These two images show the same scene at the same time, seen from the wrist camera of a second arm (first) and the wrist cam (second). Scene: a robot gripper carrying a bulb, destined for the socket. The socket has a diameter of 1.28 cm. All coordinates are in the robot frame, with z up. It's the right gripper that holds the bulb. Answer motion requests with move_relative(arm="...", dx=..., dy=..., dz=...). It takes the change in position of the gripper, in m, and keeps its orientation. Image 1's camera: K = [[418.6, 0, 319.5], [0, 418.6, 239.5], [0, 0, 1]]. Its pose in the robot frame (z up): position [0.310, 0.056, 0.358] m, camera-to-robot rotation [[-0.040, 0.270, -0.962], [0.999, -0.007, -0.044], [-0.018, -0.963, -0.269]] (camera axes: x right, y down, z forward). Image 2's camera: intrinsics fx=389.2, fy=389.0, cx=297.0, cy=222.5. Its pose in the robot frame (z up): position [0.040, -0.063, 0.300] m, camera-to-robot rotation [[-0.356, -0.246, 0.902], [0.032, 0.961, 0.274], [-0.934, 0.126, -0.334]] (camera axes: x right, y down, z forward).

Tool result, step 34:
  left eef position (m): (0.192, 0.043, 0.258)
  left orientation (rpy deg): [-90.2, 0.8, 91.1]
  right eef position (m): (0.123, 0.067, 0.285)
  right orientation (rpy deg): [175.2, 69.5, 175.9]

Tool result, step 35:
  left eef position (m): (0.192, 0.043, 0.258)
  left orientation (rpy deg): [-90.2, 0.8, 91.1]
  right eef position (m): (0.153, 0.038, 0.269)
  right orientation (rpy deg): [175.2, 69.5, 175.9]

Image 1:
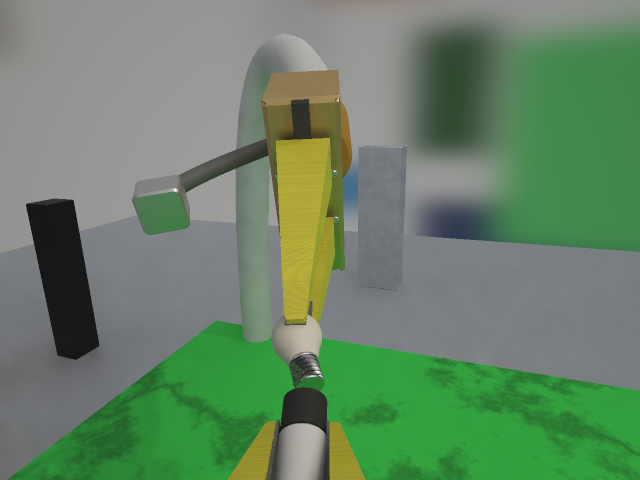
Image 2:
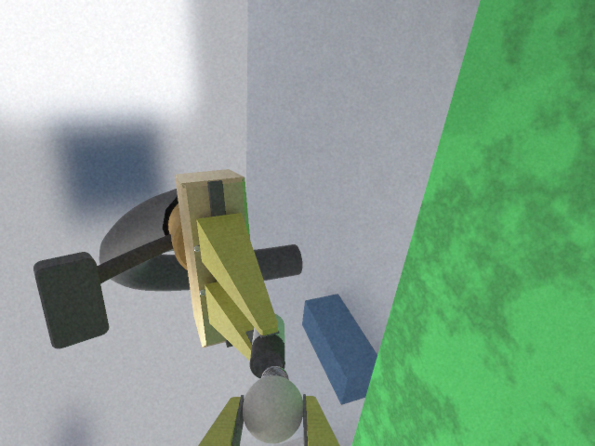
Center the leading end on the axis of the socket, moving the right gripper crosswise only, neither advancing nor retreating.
move_relative(arm="right", dx=0.001, dy=-0.001, dz=0.003)
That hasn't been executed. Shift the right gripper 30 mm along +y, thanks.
move_relative(arm="right", dx=0.000, dy=0.030, dz=0.000)
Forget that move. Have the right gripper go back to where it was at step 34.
move_relative(arm="right", dx=-0.030, dy=0.029, dz=0.016)
